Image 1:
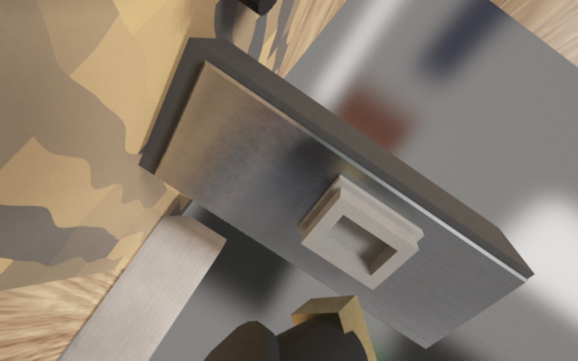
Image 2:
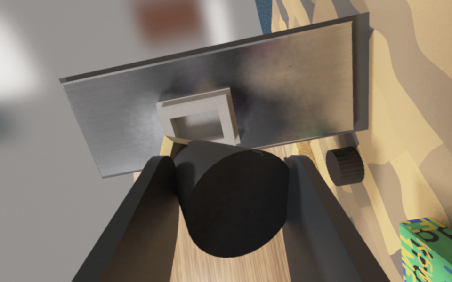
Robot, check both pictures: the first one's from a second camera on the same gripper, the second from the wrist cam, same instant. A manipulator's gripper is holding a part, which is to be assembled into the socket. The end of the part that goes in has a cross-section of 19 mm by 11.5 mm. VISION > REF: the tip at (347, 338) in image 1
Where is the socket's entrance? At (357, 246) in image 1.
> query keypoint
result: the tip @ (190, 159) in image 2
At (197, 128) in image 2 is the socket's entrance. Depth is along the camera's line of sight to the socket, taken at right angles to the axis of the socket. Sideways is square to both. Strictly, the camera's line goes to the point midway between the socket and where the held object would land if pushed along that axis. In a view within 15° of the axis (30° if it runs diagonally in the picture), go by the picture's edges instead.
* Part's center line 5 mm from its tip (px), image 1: (336, 351)
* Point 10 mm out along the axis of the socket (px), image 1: (357, 267)
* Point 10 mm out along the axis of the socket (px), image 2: (194, 136)
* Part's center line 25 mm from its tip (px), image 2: (235, 195)
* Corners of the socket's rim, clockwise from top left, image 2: (169, 118), (217, 109), (224, 138), (178, 147)
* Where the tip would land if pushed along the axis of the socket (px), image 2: (202, 125)
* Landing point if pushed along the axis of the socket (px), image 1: (349, 244)

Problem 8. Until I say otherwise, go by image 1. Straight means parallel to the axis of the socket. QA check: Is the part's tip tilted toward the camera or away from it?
The tip is tilted 19° away from the camera.

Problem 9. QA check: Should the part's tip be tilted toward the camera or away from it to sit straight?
The tip should be tilted 19° toward the camera.

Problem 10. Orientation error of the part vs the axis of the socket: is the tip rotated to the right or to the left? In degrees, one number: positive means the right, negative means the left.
23

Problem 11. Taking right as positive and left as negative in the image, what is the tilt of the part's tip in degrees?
23°

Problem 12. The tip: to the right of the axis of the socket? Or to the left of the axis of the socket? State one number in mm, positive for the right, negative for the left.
-2

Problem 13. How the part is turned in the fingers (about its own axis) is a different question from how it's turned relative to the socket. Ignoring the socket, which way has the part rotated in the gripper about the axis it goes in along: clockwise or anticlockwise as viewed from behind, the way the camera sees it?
clockwise

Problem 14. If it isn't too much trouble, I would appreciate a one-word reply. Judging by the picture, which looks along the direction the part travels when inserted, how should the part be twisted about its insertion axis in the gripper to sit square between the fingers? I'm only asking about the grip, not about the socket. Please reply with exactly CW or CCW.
CCW

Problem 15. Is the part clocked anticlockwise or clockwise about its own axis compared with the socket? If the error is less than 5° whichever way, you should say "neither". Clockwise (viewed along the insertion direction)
Clockwise

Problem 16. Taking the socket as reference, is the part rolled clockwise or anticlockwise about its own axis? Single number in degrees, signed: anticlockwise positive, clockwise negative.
-30

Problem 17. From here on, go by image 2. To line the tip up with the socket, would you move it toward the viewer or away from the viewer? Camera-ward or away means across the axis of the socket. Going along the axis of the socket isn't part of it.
Away

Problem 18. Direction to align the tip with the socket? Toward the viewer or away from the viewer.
Away
